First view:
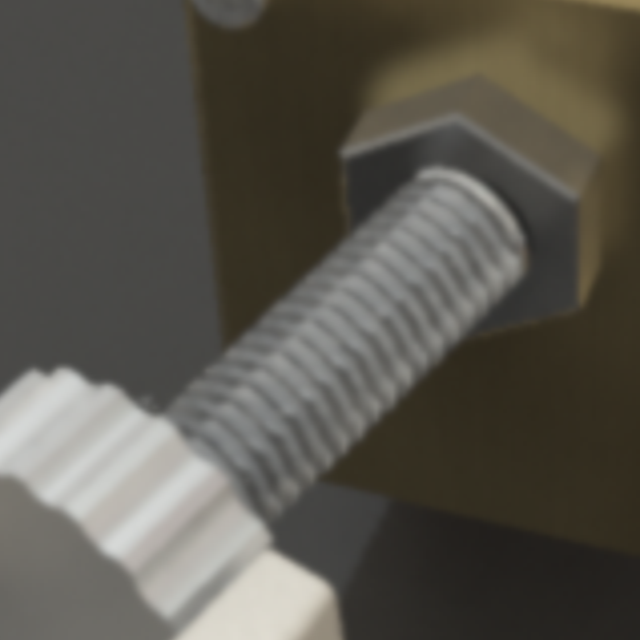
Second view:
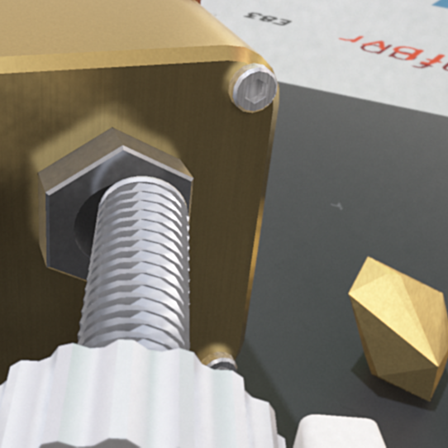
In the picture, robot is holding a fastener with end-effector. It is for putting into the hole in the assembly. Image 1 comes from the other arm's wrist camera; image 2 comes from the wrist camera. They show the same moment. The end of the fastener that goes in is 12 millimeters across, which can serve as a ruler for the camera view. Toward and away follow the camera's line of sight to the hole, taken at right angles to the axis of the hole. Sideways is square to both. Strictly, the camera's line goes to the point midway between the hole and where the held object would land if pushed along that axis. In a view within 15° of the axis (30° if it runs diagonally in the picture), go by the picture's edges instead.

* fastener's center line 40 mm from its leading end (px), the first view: (131, 549)
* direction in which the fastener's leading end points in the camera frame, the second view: [0.06, -0.58, 0.81]
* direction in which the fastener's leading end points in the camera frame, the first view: [0.63, -0.60, 0.49]
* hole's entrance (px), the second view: (120, 224)
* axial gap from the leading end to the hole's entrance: 3.2 mm
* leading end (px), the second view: (143, 211)
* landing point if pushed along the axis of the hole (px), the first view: (482, 203)
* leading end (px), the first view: (469, 227)
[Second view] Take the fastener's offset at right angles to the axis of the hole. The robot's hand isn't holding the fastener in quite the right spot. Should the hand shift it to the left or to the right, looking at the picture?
It should shift it to the left.
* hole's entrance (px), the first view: (458, 233)
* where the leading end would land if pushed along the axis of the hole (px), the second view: (136, 199)
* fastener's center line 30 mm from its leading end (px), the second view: (130, 388)
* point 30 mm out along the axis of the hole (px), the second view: (194, 373)
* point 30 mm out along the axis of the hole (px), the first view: (323, 478)
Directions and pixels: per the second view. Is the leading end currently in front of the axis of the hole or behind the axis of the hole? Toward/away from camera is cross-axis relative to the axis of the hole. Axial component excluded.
in front
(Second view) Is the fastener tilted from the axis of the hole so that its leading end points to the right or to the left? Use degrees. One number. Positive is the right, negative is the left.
+19
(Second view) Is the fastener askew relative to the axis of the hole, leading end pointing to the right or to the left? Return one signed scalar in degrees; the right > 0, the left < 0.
+19
